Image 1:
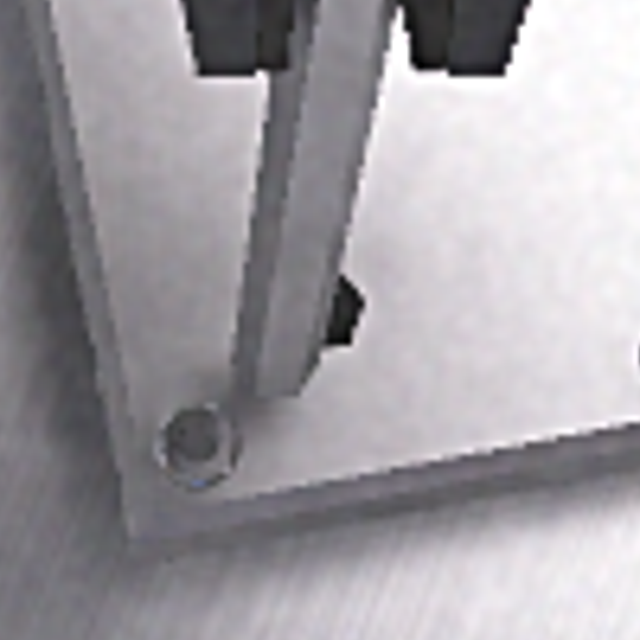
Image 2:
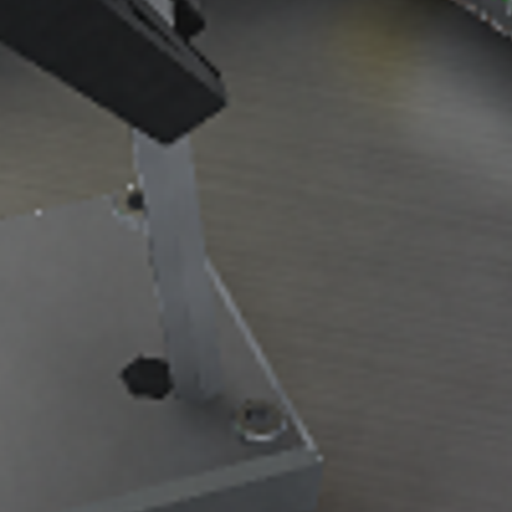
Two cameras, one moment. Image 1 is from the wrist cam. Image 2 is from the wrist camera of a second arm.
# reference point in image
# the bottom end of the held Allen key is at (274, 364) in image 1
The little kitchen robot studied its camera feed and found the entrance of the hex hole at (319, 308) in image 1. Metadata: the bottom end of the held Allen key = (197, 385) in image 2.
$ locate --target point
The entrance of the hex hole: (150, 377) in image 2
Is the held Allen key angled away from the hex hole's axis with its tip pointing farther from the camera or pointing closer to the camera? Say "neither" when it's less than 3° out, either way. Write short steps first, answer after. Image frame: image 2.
If it were straight, the held Allen key would be seen about 43° from end-on
It's seen about 42° from end-on
Its tail end leans 43 - 42 = 1° closer to the camera, so its tip points farther from the camera
=> neither
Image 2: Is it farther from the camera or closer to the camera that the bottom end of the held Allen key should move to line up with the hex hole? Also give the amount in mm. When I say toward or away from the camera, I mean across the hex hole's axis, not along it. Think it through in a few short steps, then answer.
Image 2: tip at (197, 385), hex hole at (150, 377)
Image 1: tip at (274, 364), hex hole at (319, 308)
Let g be the gap along the axis, d the offset away from image 2's camera, and s the offset to the right in image 2
s ≈ 5.2 mm
In image 2 it looks -0.4 mm out along the axis: 0.68 g + 0.74 d - 0.01 s = -0.4
In image 1 it looks -1.9 mm across the axis (right is positive): 1.0 d + 0.02 s = -1.9
Solving: g = 1.7 mm, d = -2.0 mm
=> 2.0 mm farther
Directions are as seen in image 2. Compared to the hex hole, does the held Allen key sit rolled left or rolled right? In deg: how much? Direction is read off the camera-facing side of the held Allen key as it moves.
11° left
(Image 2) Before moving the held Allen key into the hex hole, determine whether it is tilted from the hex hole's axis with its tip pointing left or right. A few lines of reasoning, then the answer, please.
Tip at (197, 385)
30 mm back along its center line: (167, 185)
If it were straight, that would be at (219, 180)
The difference has a component of 51.5 px left
At about 10.14 px/mm, that's 51.5 / 10.14 = 5.1 mm
Its tail end leans asin(5.1 / 30) = 10° that way, so its tip points right
=> right
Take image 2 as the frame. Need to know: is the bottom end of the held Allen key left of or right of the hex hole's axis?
right
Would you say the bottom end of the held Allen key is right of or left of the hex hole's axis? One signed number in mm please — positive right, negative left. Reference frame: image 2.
5.2
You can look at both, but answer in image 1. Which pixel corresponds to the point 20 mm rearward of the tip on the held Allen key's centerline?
(300, 222)
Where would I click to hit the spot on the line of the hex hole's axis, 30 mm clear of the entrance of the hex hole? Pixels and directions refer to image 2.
(167, 175)
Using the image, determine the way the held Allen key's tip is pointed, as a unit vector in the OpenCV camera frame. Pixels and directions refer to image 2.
[0.13, 0.65, 0.75]
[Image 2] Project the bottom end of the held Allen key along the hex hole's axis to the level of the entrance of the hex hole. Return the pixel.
(196, 396)
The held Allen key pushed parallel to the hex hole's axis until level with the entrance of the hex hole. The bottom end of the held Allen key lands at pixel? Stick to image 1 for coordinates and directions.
(273, 371)
